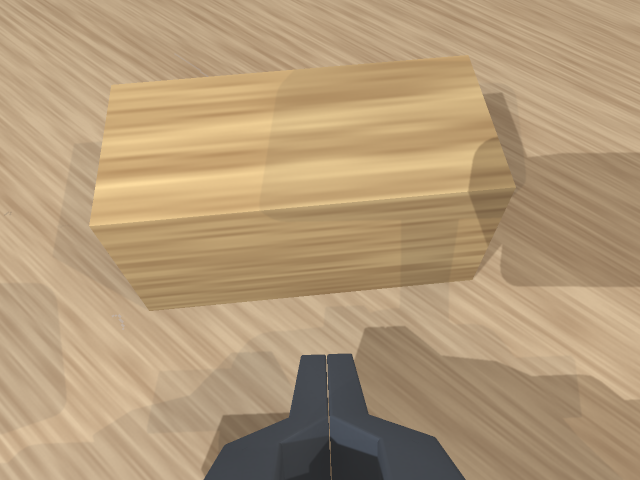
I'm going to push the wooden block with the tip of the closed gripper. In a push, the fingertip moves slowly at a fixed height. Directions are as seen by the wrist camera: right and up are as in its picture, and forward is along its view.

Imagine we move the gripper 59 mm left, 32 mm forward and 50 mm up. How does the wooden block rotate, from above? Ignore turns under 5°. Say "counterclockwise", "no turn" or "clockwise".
clockwise

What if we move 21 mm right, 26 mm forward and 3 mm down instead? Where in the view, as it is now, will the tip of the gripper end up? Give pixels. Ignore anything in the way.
(396, 378)

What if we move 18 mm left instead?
(256, 391)

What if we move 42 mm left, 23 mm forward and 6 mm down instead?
(182, 389)

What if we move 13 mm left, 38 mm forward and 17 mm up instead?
(286, 304)

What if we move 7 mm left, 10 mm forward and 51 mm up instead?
(302, 192)
